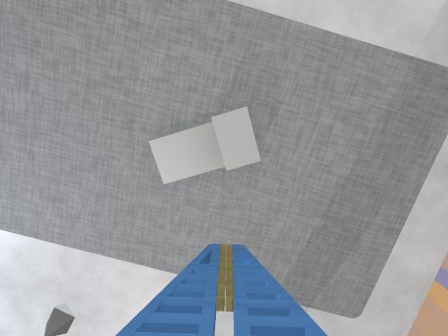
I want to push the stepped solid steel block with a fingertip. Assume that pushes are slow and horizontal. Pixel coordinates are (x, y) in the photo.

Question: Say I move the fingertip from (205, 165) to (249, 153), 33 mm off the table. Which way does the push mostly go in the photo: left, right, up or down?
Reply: right

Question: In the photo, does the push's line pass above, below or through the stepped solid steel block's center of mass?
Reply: Below it

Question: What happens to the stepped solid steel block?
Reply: It slides, and turns counterclockwise by about 40° (seen from above).
